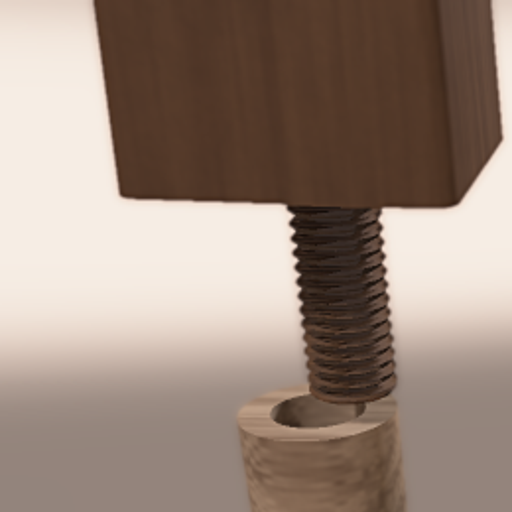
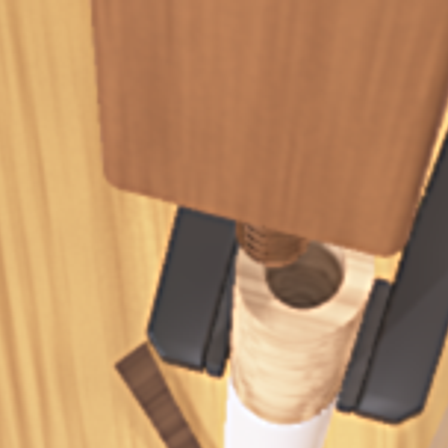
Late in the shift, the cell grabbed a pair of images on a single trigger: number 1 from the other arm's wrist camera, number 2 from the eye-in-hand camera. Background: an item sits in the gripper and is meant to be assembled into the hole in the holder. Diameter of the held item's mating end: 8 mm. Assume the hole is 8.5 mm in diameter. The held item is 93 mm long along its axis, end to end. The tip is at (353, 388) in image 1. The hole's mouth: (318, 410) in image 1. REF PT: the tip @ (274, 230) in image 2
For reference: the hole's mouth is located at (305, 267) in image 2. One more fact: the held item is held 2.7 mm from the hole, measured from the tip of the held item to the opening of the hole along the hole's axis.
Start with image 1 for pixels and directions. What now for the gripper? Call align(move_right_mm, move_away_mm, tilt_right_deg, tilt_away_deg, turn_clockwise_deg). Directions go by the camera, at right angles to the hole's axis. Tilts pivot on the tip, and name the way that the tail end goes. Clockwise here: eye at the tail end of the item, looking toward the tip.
align(-3.3, 2.3, 0, 2, 0)
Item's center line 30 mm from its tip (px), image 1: (316, 42)
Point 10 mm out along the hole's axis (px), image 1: (305, 305)
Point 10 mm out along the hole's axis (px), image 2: (316, 205)
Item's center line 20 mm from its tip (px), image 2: (293, 70)
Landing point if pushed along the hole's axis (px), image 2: (272, 246)
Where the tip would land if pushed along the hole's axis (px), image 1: (357, 416)
